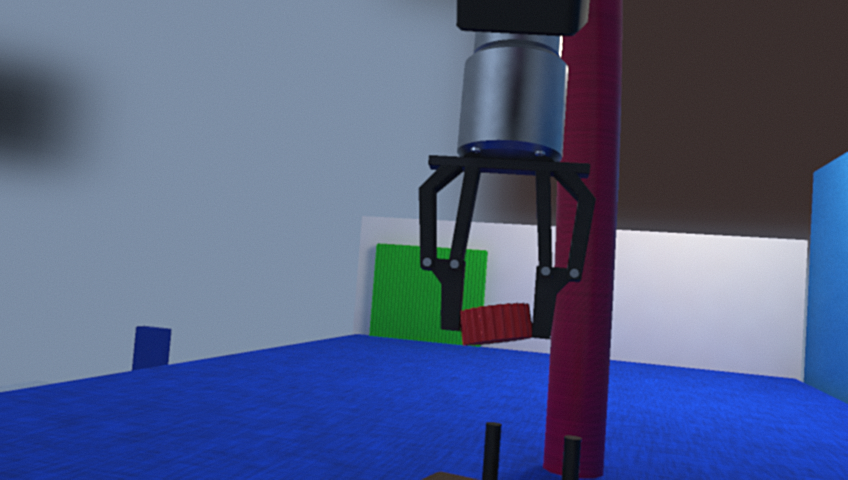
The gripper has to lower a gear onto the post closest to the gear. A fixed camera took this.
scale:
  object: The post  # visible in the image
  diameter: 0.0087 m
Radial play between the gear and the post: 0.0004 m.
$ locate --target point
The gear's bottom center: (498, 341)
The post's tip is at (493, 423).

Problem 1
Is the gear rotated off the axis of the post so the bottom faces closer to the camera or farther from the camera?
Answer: closer
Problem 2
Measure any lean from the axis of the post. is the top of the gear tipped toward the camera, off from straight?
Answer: no
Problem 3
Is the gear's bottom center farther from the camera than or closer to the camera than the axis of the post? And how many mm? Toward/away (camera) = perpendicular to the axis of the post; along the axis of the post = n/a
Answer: Hard to tell from this view: probably between 5.0 mm closer and 7.0 mm farther. I'd look again from closer, or from another side.
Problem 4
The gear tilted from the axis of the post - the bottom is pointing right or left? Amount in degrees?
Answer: 11.3 degrees right
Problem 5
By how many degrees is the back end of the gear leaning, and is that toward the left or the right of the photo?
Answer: 11.3°, toward the left.
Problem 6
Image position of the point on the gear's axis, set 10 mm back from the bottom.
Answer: (495, 322)
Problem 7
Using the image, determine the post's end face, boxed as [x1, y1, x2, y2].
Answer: [485, 421, 501, 425]
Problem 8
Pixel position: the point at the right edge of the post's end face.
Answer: (501, 424)
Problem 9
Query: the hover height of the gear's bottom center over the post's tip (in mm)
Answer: 44.3
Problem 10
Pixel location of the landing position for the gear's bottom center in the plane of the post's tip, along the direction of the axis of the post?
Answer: (492, 423)
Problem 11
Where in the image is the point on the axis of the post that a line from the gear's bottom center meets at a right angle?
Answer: (499, 341)
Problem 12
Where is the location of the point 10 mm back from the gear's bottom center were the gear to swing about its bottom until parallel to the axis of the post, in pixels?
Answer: (499, 322)
